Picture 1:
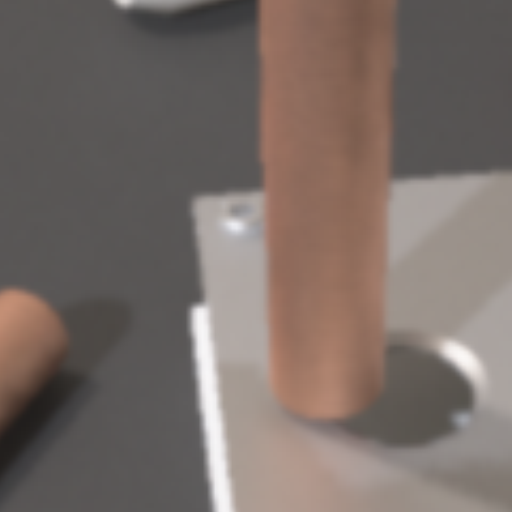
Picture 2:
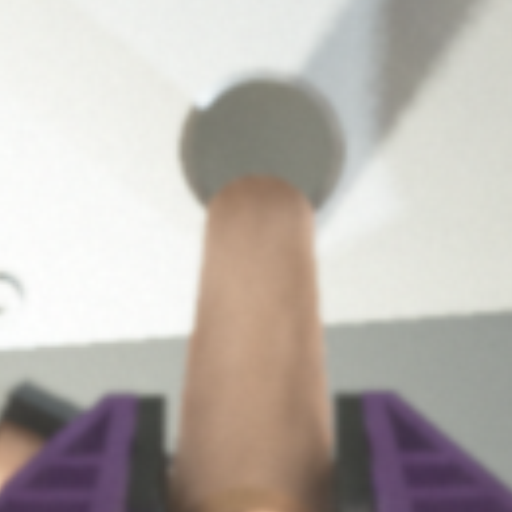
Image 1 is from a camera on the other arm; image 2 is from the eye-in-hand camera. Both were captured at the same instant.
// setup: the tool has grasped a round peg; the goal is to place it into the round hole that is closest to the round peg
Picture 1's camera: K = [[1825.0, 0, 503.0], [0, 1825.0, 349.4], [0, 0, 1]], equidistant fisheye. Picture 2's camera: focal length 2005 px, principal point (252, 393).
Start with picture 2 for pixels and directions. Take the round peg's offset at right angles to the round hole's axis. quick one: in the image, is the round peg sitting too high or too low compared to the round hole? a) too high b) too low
b
